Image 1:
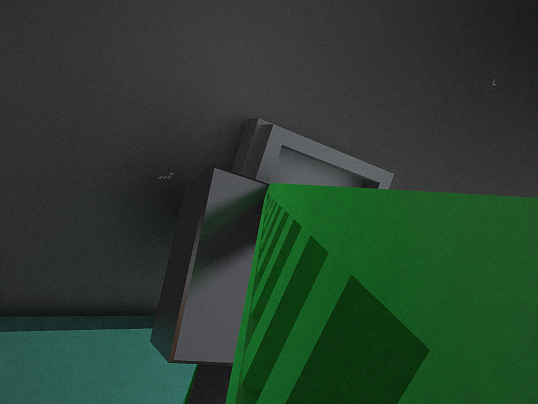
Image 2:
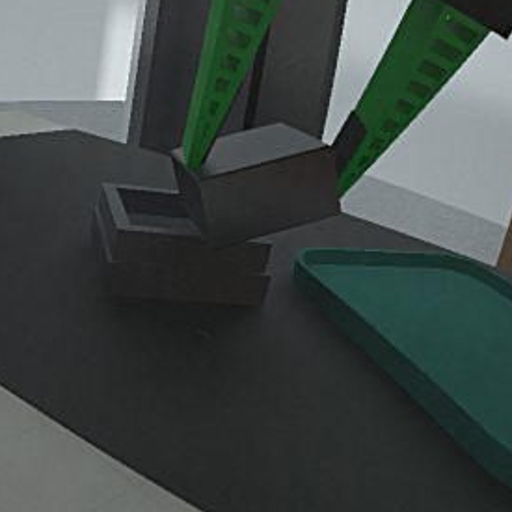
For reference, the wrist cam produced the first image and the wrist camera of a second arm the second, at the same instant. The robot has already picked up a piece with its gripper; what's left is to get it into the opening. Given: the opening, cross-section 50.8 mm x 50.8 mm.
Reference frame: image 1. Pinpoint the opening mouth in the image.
(314, 223)

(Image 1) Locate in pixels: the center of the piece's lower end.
(238, 270)

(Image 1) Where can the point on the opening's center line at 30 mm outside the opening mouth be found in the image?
(358, 246)

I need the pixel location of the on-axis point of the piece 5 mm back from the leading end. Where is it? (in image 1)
(245, 270)

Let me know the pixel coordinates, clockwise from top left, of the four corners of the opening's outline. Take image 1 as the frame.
(282, 144), (380, 182), (341, 288), (240, 269)

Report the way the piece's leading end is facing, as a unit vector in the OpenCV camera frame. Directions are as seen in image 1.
[-0.49, 0.16, 0.86]

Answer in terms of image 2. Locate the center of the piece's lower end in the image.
(257, 211)

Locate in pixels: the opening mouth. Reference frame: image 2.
(180, 210)

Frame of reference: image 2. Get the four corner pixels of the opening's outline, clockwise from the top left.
(115, 187), (220, 198), (253, 237), (130, 224)

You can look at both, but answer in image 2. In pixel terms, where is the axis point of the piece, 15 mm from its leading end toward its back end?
(250, 175)

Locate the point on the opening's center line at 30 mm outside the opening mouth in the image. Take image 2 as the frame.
(192, 142)

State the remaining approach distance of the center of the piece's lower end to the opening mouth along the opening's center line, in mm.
12.4 mm

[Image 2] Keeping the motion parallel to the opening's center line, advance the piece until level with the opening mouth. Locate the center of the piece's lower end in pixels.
(250, 241)

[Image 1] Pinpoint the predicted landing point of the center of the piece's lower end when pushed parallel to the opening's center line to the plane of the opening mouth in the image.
(229, 258)

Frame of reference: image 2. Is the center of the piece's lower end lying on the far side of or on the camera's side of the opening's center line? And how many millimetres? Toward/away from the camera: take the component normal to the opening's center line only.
22.4 mm to the camera's side

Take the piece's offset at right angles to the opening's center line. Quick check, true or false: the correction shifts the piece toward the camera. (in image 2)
False

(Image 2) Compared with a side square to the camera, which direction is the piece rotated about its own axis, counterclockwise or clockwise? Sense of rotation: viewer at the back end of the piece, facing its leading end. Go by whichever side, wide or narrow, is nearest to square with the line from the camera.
Counterclockwise

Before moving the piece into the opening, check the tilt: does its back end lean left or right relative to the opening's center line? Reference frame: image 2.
Left

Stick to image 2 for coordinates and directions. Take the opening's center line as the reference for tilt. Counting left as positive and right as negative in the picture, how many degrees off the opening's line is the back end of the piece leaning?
21.3°
